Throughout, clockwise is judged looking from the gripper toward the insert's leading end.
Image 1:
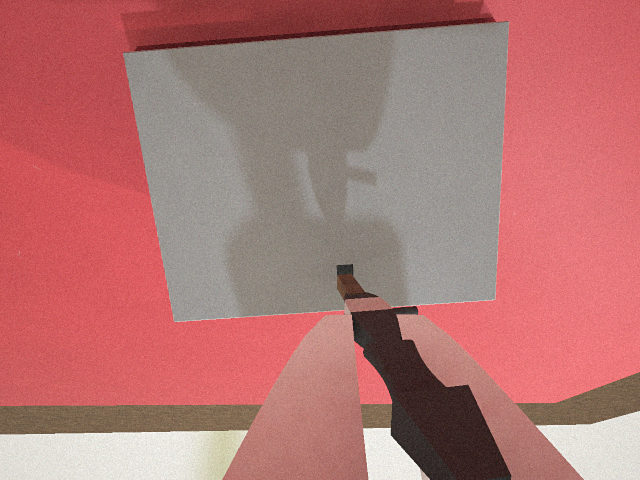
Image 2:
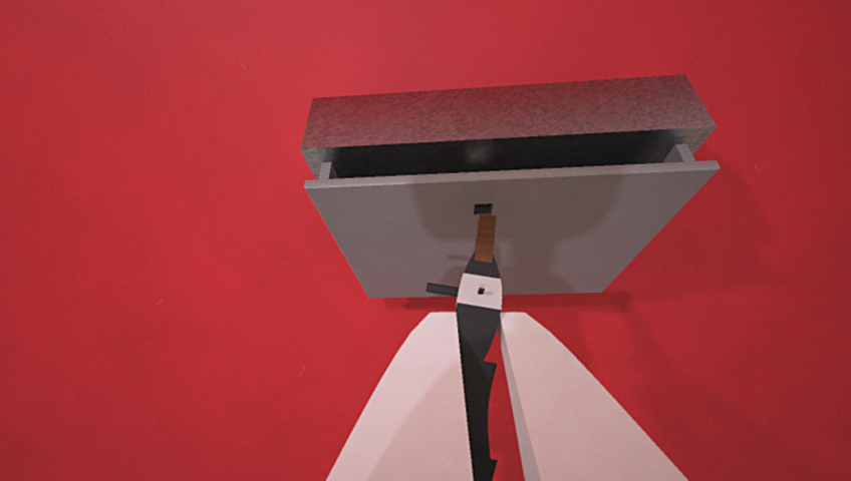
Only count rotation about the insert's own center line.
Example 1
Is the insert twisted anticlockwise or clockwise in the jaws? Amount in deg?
0.0°

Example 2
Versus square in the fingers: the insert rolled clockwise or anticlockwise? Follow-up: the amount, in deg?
0.0°

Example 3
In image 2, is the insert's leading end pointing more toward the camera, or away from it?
Away
